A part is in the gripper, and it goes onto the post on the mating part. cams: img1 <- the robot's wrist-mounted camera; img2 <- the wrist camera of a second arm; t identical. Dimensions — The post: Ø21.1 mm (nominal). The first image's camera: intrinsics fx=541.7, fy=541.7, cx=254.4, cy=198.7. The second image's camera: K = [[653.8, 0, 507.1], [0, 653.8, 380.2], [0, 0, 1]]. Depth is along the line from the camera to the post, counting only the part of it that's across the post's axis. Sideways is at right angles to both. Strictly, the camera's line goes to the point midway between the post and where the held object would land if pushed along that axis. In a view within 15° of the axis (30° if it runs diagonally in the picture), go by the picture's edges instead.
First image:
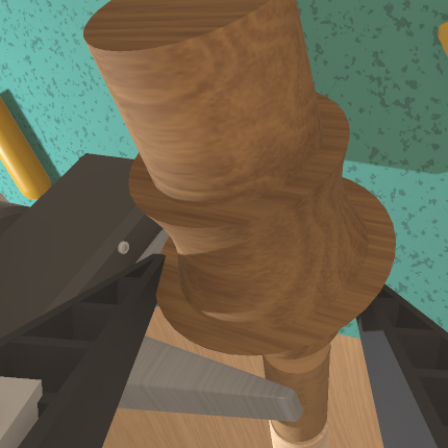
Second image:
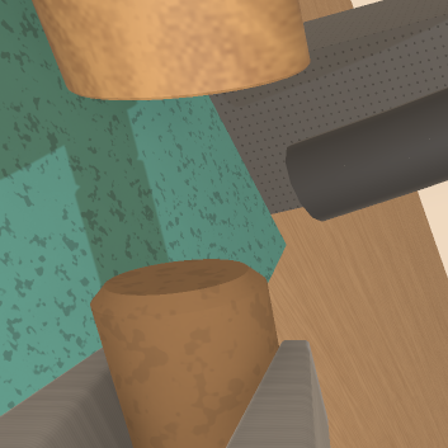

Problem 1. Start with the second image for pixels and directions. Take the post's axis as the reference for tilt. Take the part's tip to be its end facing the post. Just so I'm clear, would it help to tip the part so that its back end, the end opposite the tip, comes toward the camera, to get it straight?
No
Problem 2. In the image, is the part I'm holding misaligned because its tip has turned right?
Yes
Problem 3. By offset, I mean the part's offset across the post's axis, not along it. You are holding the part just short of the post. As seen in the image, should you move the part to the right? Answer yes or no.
No
